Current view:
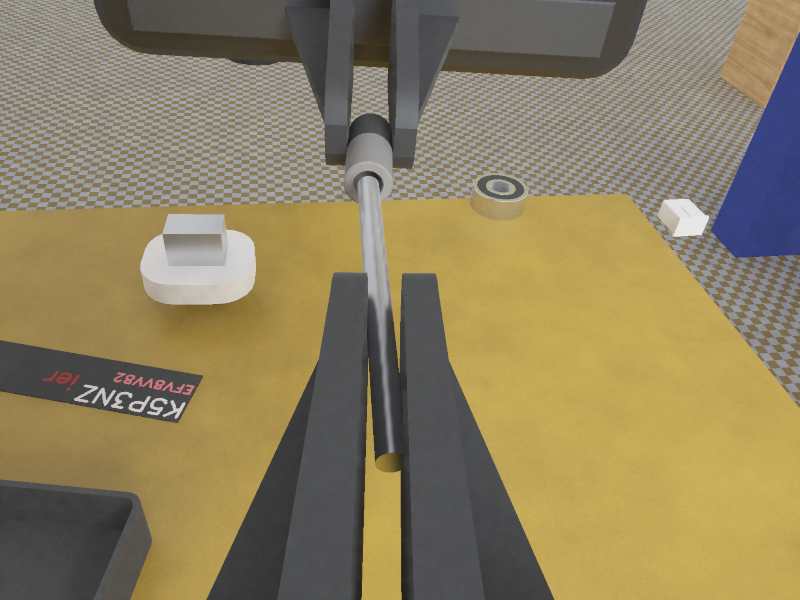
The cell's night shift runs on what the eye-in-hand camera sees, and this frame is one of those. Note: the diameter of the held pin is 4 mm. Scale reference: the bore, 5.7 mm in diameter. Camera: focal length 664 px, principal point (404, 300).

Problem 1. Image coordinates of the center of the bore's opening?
(368, 184)
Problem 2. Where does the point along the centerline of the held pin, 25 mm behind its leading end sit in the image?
(375, 268)
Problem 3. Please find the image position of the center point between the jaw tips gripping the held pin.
(384, 302)
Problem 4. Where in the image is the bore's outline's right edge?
(382, 185)
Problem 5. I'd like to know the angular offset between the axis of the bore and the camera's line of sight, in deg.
28°
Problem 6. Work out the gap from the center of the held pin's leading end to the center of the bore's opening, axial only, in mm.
4.3 mm
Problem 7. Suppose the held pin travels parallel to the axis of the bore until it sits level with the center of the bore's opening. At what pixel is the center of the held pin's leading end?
(368, 174)
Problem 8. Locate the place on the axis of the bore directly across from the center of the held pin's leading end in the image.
(367, 195)
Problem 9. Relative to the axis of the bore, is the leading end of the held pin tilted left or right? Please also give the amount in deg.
left, 4°
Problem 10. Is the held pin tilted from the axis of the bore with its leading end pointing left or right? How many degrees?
left, 4°
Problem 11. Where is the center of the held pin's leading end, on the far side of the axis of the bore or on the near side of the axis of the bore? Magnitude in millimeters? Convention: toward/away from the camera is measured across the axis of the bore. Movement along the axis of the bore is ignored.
near side, 2.2 mm
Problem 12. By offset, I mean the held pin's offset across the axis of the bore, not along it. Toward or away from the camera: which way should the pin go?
Away from the camera
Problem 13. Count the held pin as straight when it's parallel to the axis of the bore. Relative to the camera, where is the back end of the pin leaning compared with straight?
Away from the camera
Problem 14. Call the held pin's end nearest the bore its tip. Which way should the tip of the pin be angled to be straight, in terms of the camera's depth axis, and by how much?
Away from the camera, 3°
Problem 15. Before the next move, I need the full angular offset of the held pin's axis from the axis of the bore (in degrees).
5°
